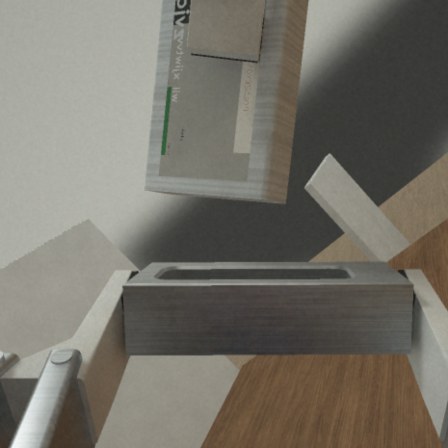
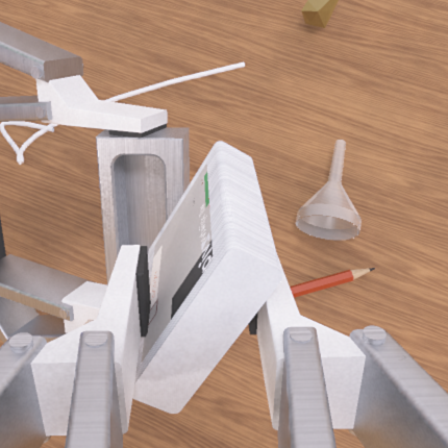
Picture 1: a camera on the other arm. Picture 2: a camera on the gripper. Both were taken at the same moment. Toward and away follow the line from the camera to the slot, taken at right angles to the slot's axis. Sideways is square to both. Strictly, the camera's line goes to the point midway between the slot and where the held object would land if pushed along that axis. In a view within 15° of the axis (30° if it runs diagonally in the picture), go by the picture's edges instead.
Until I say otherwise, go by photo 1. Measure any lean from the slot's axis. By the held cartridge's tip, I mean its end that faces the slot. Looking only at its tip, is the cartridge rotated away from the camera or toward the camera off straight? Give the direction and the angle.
Toward the camera, 5°
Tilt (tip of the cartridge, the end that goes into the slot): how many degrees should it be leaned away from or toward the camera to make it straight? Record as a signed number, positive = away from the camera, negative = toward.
5°
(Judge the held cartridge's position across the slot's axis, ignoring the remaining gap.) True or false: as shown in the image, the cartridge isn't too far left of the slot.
False
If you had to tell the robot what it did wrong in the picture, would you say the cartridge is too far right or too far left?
I'd say it's too far left.
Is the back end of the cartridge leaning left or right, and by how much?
Right, 7°
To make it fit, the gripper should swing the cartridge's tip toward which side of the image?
Right
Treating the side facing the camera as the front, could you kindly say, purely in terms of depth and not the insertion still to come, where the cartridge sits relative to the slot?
Behind it
